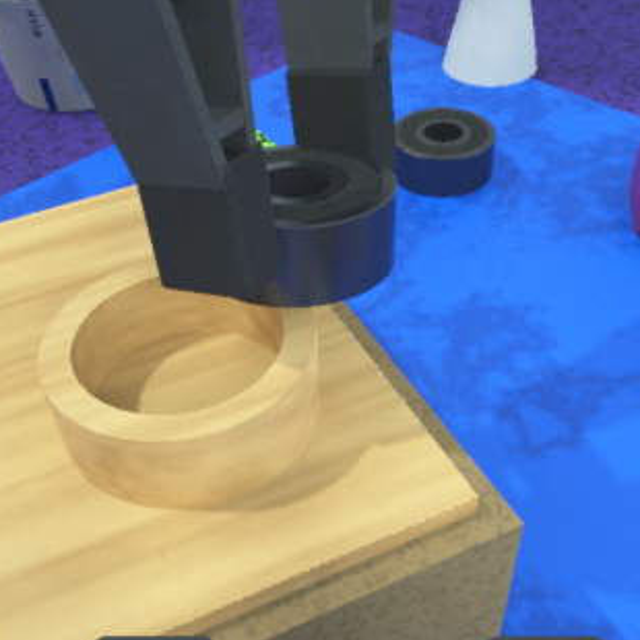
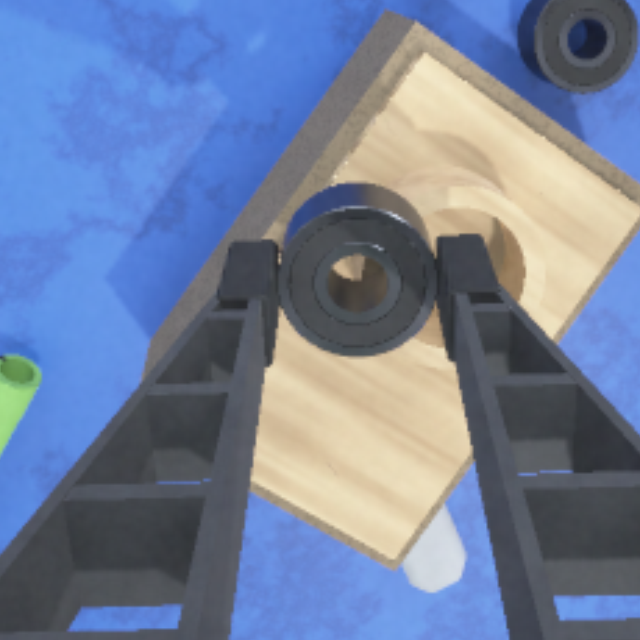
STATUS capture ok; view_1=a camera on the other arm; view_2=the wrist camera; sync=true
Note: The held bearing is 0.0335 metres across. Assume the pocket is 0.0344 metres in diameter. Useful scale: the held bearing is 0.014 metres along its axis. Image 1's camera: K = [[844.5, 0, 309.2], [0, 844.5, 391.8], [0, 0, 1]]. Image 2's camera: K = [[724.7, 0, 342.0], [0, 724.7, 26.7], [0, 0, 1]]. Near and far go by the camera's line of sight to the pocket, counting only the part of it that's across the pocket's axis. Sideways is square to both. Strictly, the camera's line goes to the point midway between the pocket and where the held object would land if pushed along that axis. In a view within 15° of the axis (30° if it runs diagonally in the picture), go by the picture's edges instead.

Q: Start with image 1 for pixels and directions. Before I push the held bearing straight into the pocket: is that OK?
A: Not yet. Swing the held bearing's rear end 3 degrees left and 8 degrees towards the camera, pivoting on its leading end. Move the held bearing 21.3 mm left and 13.5 mm towards the camera. Then slide it straight in.
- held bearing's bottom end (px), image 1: (296, 257)
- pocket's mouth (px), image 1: (177, 337)
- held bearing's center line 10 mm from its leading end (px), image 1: (294, 202)
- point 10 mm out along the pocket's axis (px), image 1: (167, 288)
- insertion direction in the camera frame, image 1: [0.05, 0.70, 0.71]
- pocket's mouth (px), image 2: (455, 278)
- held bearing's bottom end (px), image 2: (356, 253)
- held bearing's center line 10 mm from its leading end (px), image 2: (357, 275)
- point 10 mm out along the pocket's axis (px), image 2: (468, 298)
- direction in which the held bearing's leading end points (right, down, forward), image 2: [0.00, -0.16, 0.99]
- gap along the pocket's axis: 2.6 mm
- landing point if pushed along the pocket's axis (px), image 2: (354, 248)
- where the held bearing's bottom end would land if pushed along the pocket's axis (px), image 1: (297, 269)
